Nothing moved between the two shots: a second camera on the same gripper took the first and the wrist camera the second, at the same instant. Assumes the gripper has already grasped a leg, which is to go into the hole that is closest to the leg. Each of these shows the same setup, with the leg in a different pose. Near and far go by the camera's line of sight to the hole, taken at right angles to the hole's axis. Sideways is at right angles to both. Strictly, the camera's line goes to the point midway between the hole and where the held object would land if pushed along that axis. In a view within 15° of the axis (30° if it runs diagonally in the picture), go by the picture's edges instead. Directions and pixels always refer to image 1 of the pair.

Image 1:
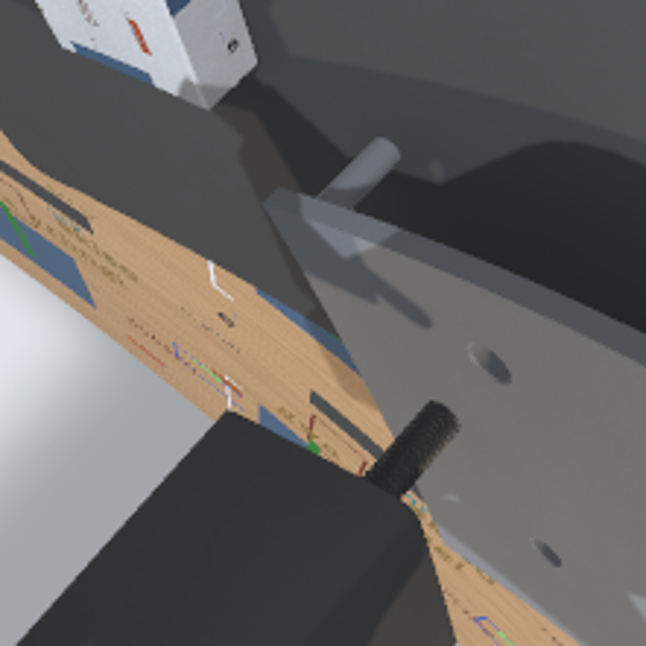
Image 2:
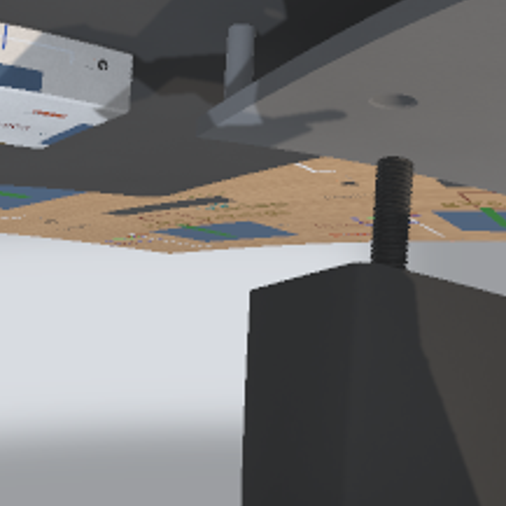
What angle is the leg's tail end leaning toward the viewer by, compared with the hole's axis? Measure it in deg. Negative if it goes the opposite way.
7.2

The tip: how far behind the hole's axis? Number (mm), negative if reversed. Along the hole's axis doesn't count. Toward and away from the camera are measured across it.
2

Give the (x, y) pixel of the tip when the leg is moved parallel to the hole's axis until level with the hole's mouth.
(485, 367)

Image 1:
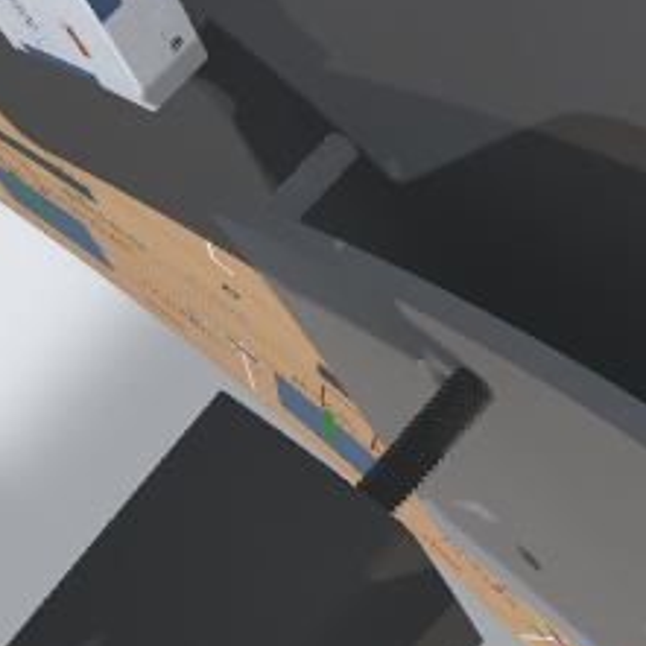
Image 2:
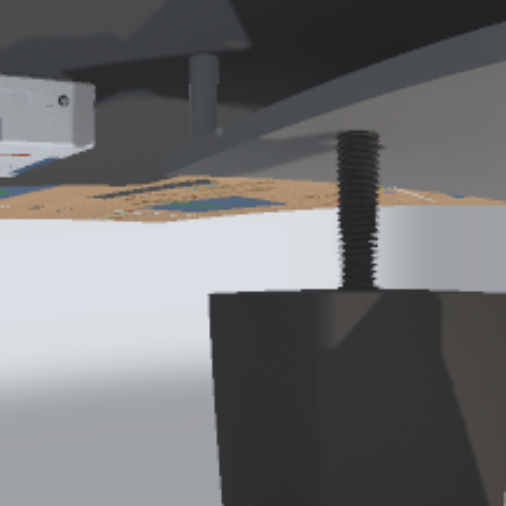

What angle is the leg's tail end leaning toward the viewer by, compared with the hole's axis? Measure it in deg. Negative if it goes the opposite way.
0.0

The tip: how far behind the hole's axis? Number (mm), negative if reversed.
-11

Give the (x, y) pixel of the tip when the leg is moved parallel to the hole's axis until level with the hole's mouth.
(477, 382)

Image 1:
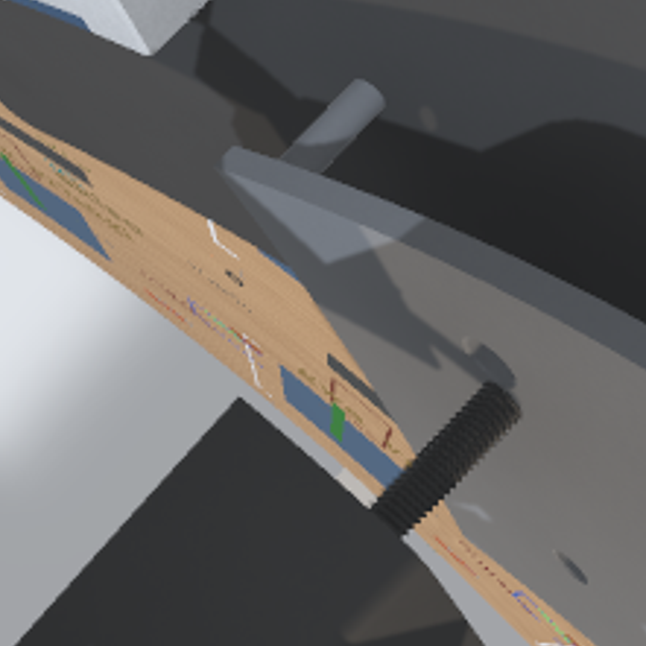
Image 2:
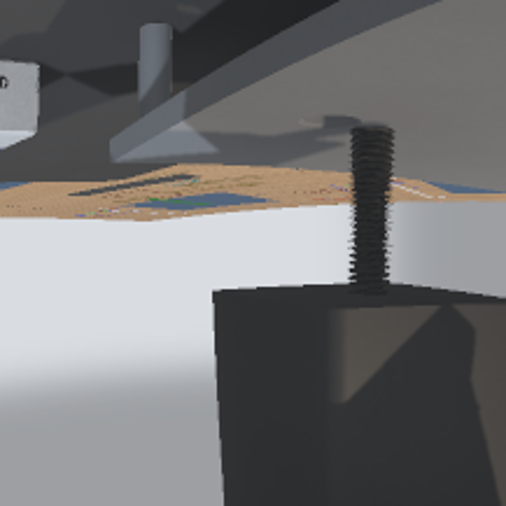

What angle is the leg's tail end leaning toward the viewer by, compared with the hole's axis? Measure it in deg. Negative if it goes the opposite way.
-2.9

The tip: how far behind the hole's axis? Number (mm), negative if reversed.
5

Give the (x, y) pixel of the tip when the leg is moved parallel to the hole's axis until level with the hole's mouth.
(507, 396)

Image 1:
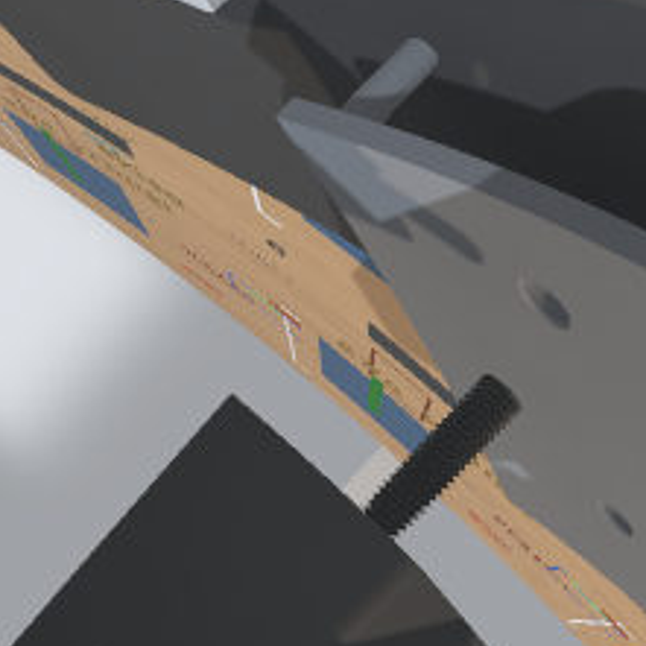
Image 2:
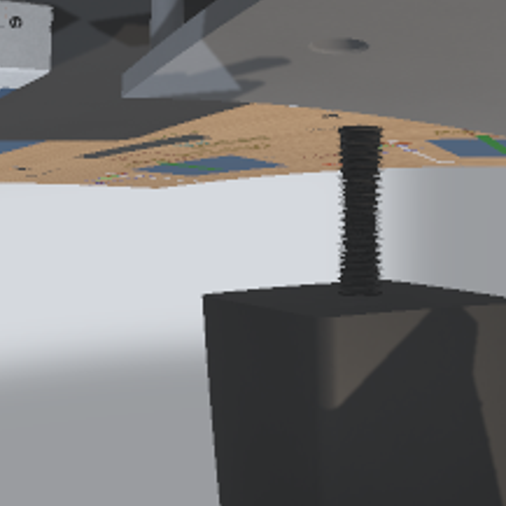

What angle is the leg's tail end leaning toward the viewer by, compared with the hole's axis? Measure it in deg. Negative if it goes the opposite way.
-3.2

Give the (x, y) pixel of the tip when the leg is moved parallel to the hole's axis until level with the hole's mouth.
(563, 322)
